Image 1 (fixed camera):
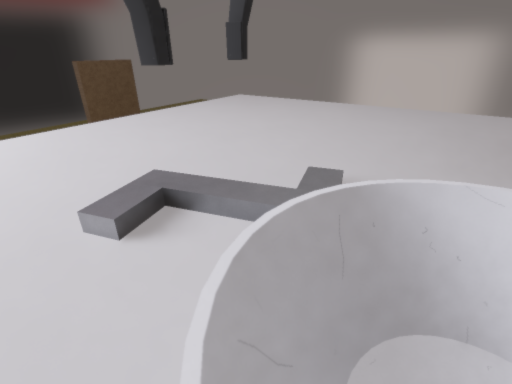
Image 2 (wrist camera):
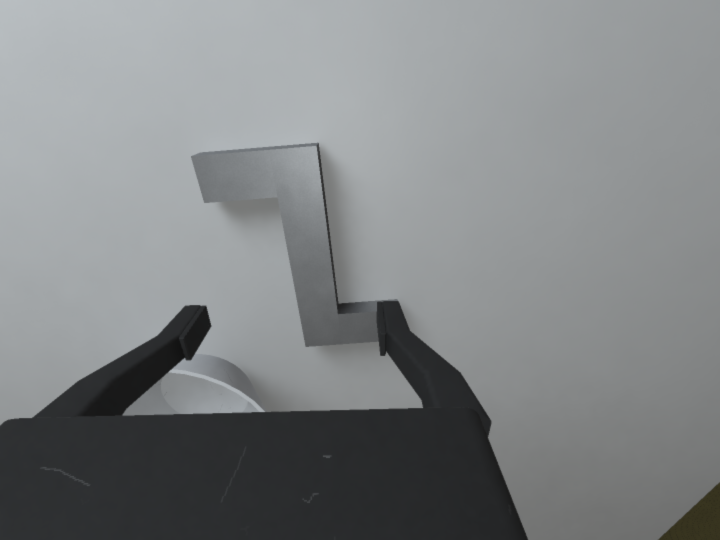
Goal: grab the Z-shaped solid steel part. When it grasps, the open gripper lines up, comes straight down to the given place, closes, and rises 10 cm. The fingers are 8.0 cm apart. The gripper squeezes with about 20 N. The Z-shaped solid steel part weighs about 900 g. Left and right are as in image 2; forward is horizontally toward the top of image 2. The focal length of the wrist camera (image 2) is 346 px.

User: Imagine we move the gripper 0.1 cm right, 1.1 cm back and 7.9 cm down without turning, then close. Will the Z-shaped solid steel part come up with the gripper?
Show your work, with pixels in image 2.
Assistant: Open fingertips: [255, 263] and [370, 261]
Their height above the table: 2.1 cm
Way in: clear.
Between the pads: nothing. They close 0.6 cm short of it.
Answer: No.
